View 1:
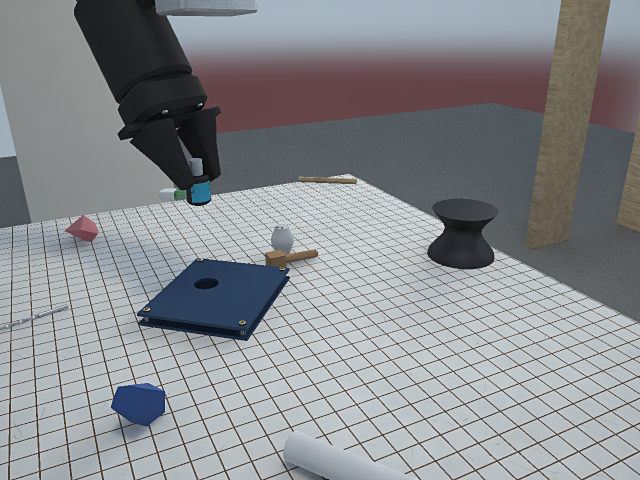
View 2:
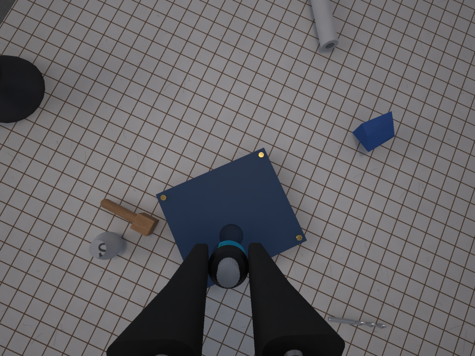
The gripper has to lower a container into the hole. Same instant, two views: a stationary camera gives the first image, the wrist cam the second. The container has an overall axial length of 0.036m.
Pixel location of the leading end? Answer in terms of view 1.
(199, 202)
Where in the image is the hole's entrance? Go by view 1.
(206, 283)
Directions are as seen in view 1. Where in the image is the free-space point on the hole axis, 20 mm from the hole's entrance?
(204, 262)
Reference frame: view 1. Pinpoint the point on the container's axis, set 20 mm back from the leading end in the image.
(197, 179)
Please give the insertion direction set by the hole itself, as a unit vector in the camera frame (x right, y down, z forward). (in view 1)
[0.01, 0.92, 0.40]
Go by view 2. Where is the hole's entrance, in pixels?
(231, 236)
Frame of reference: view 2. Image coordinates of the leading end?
(228, 257)
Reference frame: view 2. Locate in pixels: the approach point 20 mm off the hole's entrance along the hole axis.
(231, 239)
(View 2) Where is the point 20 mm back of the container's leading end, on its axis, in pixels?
(228, 265)
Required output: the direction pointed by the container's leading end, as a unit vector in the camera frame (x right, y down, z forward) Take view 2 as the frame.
[-0.04, 0.12, 0.99]
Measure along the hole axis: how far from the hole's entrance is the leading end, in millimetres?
73.6 mm
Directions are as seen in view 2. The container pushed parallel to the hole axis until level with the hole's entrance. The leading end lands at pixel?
(228, 237)
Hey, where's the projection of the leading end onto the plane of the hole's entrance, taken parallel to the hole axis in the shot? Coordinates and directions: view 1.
(207, 282)
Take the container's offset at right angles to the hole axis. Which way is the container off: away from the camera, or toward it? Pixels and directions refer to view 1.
away
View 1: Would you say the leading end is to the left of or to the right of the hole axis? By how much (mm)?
0.8 mm right
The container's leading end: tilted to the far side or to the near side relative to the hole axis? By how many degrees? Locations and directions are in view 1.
1° to the far side
